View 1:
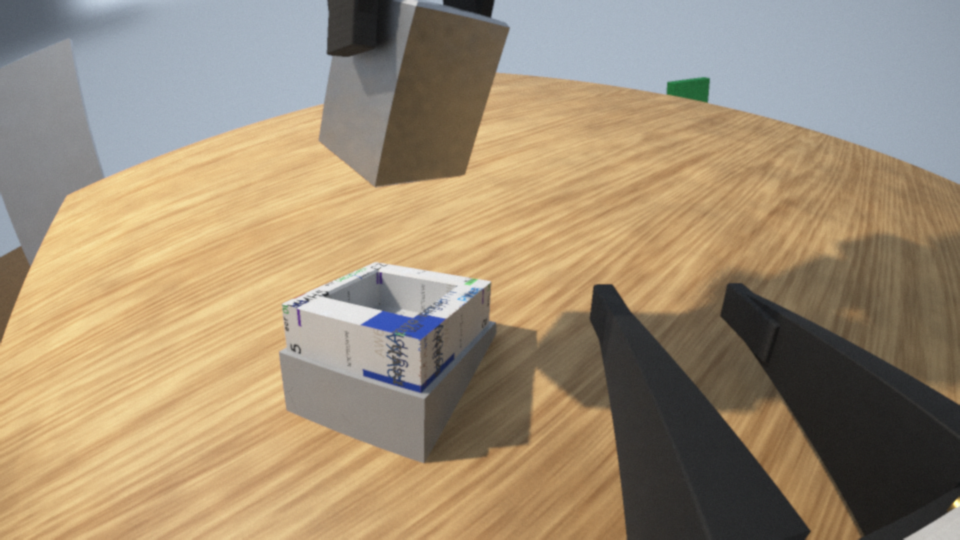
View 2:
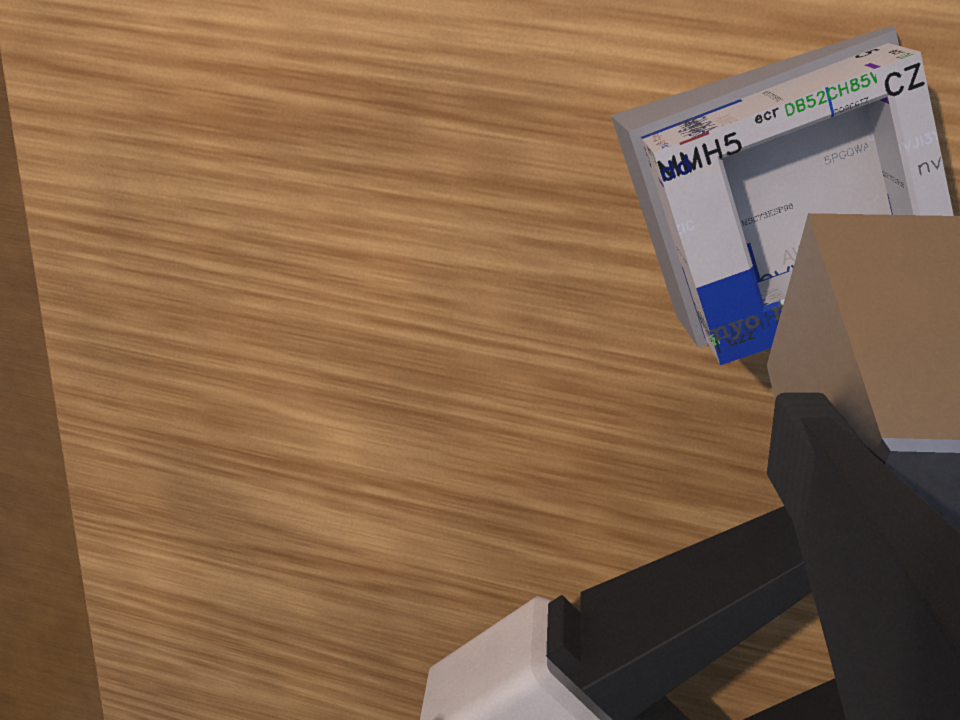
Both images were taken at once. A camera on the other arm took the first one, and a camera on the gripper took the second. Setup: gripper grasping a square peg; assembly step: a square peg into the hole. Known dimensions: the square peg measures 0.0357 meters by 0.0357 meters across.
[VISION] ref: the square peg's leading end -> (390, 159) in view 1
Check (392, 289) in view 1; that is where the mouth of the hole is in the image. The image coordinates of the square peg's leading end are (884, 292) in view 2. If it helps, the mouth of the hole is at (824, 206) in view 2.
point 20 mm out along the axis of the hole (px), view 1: (392, 235)
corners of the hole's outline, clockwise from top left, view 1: (321, 295), (378, 269), (458, 283), (411, 316)
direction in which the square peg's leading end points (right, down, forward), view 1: [-0.28, 0.80, 0.53]
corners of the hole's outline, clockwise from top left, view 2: (722, 159), (889, 97), (923, 252), (765, 307)
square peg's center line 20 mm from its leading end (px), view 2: (914, 370)
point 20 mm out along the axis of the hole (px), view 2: (857, 231)
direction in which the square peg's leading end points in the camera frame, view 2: [0.04, -0.70, 0.72]
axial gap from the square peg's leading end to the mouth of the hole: 46.7 mm
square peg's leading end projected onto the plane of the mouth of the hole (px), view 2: (805, 222)
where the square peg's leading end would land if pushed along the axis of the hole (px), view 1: (390, 294)

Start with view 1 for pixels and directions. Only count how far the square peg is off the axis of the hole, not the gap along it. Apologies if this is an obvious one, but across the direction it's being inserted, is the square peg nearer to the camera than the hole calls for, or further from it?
nearer

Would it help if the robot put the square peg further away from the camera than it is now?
Yes

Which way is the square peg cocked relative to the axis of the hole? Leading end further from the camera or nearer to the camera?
further

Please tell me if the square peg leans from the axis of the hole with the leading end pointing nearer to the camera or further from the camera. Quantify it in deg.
further, 19°

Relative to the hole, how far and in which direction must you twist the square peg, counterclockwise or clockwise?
Twist it 21° counterclockwise.

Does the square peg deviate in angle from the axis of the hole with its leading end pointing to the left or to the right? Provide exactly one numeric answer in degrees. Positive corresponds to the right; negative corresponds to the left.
-10

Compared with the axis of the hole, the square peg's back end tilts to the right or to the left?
right

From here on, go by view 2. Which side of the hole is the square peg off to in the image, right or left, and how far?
Left, 4.0 mm

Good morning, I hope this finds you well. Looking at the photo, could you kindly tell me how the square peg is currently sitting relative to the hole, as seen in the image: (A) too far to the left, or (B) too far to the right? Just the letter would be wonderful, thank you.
A
